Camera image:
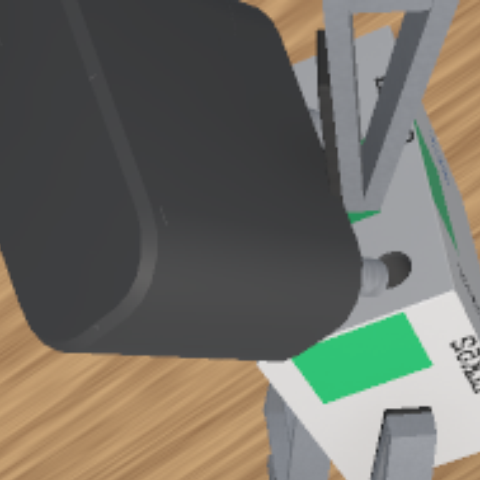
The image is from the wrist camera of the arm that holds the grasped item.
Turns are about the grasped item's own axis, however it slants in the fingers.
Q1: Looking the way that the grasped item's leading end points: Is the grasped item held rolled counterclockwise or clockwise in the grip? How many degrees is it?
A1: counterclockwise, 22 degrees
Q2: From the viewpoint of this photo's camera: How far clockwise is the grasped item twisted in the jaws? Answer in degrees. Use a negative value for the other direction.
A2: -22
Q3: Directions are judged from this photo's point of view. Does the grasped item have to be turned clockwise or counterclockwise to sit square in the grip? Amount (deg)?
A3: clockwise, 22 degrees
